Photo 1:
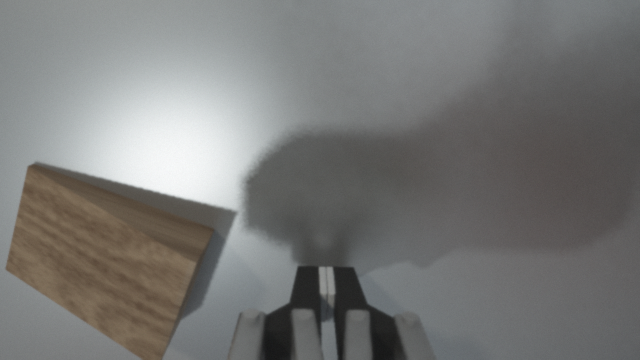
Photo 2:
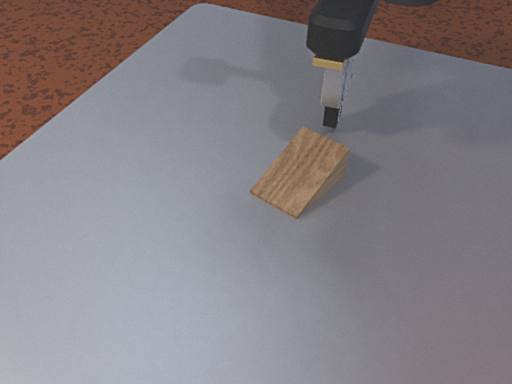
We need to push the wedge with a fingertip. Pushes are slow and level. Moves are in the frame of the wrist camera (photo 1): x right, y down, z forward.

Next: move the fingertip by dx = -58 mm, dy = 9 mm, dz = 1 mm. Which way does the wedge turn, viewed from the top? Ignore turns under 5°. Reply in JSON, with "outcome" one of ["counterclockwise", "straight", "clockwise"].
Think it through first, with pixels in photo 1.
The push goes from (325, 280) to (169, 303).
In photo 1, it goes mostly left.
The center of mass is at (124, 267).
The push's line passes below the center of mass.
Pushing left, below the center of mass, turns it clockwise.
Answer: {"outcome": "clockwise"}

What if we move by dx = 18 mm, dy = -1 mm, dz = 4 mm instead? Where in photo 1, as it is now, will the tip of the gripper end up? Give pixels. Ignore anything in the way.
(372, 275)
